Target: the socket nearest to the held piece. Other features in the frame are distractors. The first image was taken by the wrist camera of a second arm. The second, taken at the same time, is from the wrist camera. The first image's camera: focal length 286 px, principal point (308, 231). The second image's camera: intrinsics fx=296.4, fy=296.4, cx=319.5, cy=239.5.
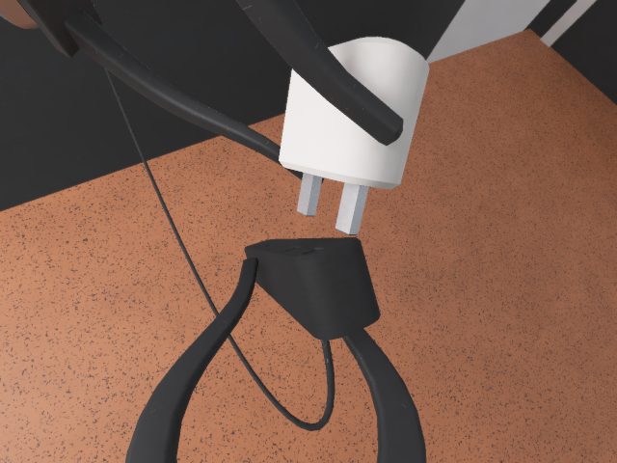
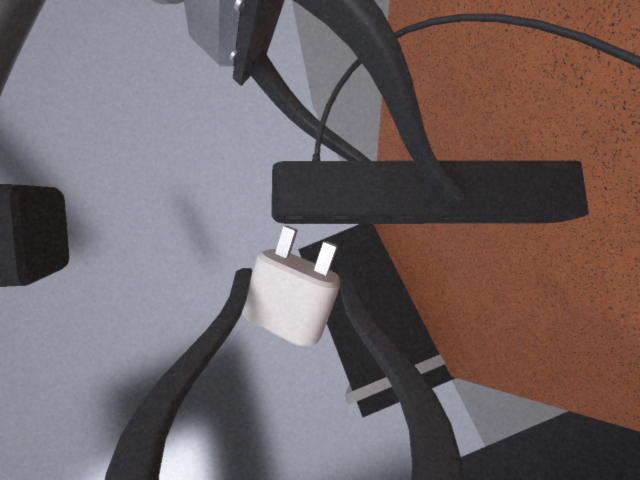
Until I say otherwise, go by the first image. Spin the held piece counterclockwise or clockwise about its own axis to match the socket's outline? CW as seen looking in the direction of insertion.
clockwise

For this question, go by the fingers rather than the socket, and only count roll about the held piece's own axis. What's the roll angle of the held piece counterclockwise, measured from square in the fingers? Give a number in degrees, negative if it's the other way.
+20

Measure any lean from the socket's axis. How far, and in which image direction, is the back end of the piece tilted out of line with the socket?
25° to the right

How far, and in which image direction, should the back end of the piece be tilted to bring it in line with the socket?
25° to the left

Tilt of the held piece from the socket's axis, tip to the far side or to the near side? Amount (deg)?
far side, 12 deg

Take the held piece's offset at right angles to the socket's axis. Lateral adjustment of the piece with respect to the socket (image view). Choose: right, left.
Left

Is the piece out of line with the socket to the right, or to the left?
right

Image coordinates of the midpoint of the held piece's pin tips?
(324, 222)

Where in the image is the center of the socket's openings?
(299, 249)

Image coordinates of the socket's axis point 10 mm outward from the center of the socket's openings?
(291, 221)

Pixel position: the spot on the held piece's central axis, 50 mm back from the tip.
(355, 61)

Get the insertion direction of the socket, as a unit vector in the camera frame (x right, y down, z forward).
[0.27, 0.96, 0.06]

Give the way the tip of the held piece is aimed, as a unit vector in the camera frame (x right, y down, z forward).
[-0.17, 0.95, 0.24]

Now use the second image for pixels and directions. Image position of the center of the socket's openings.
(316, 217)

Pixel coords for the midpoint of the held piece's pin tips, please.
(310, 235)

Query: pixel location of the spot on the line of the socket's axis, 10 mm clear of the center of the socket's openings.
(316, 239)

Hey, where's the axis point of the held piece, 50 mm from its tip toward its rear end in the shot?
(281, 324)

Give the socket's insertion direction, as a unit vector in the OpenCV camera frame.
[-0.01, -0.99, 0.15]

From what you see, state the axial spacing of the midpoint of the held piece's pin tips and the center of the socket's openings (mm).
6.5 mm

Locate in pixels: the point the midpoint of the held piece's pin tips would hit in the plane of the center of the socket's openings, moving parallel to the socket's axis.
(310, 222)

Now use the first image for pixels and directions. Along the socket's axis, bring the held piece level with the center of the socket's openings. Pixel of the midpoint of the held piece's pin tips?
(329, 241)
